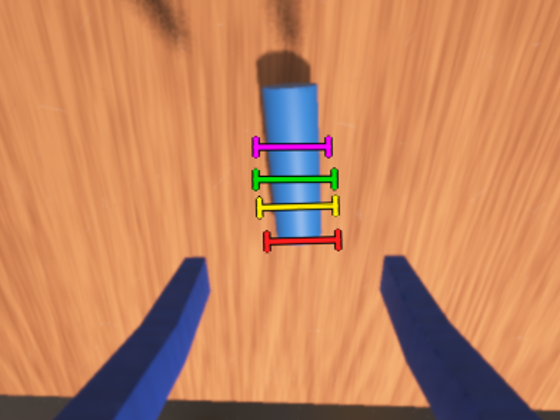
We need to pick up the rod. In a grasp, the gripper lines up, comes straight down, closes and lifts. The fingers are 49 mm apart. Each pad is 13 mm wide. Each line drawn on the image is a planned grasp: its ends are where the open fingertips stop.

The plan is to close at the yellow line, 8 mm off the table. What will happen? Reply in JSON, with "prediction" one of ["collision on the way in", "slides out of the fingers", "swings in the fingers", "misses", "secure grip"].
{"prediction": "secure grip"}
